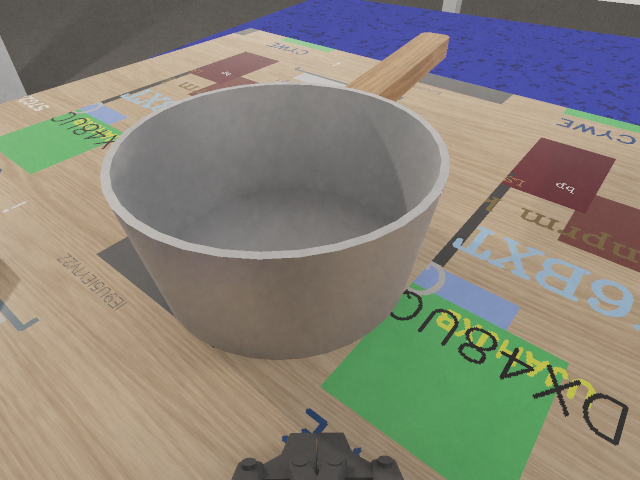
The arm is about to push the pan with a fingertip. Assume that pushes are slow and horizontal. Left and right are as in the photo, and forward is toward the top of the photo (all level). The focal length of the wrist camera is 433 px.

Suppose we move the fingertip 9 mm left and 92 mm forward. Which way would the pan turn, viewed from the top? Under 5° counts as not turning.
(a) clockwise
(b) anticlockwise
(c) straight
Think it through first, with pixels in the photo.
The push goes from (316, 447) to (300, 266).
In the photo, it goes mostly up.
The center of mass is at (293, 210). Projected to the push's height, it's at (294, 241).
The push's line passes through the center of mass.
Pushing up, through the center of mass, slides it with almost no turn.
Answer: c
